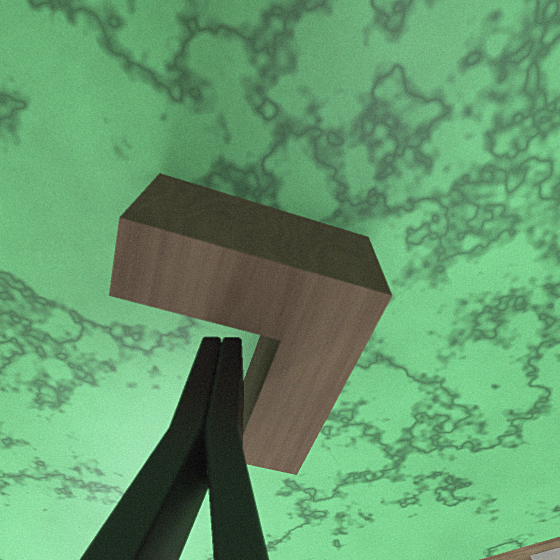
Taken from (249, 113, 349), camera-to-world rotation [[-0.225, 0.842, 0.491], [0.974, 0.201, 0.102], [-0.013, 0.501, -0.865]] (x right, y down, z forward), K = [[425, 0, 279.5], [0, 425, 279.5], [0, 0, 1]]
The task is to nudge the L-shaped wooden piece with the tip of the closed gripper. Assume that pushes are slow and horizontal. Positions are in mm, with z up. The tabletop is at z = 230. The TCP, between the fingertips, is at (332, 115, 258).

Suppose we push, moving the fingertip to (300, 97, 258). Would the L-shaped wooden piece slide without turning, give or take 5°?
No
